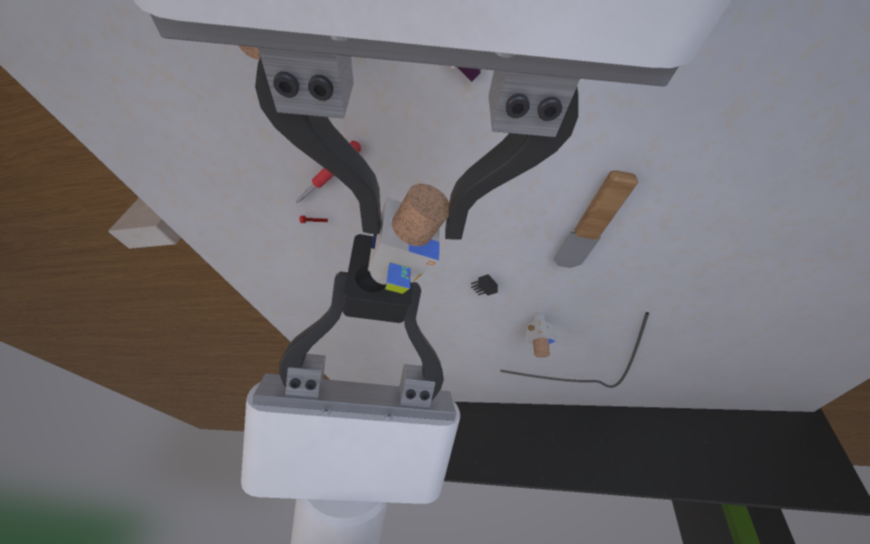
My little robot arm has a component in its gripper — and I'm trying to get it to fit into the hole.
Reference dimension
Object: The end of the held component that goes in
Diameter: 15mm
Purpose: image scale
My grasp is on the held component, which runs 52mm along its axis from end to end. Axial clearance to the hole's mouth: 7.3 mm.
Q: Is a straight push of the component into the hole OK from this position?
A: No. Swing the component's tail end 12° left, pivoting on its tip. Move the component 5 mm left and 1 mm farther from the camera. Then slide it straight in.
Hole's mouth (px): (371, 277)
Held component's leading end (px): (382, 272)
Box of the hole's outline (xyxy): [355, 264, 388, 292]
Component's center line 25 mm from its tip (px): (402, 242)
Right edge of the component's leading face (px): (395, 276)
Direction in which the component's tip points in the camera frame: [-0.43, 0.51, 0.75]
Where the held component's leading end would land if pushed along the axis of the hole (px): (381, 280)
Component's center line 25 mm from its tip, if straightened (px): (390, 240)
